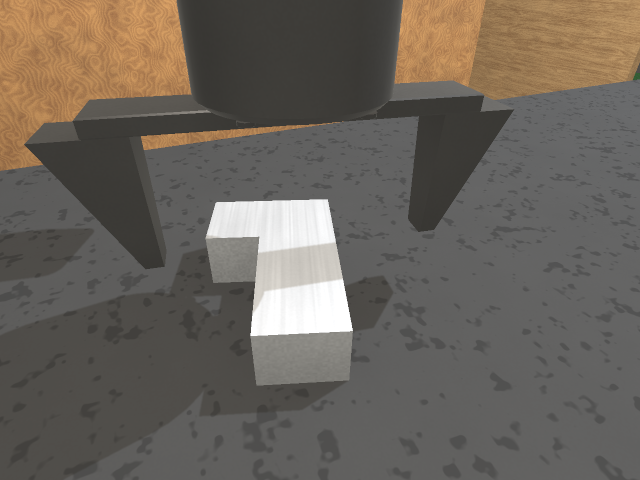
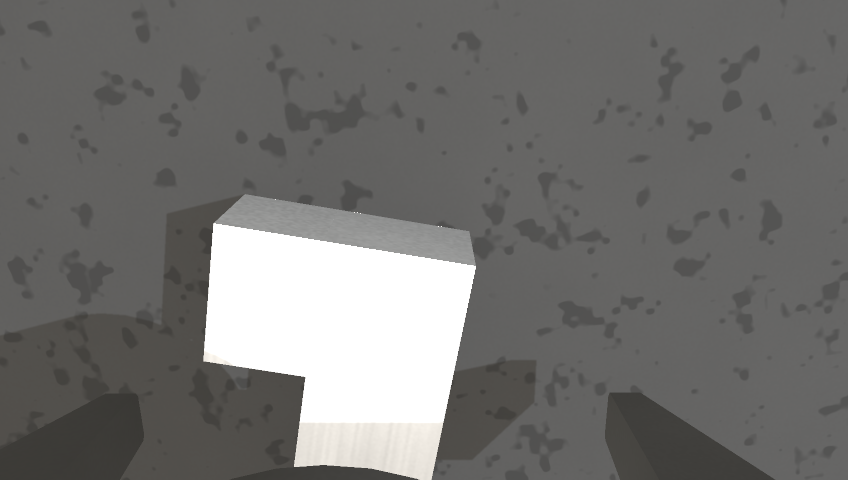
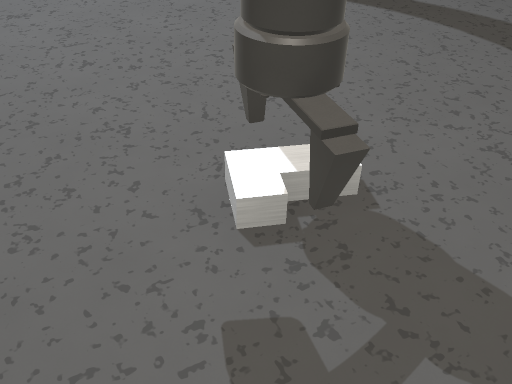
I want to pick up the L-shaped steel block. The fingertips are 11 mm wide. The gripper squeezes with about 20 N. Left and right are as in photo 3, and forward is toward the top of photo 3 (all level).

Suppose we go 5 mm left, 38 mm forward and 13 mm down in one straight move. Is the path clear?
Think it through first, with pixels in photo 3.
Path of the gripper's tip: (283, 157) to (272, 144)
Height above the table: 24 mm to 10 mm
After 35 mm, a finger hits the L-shaped steel block at (314, 169).
Answer: No.
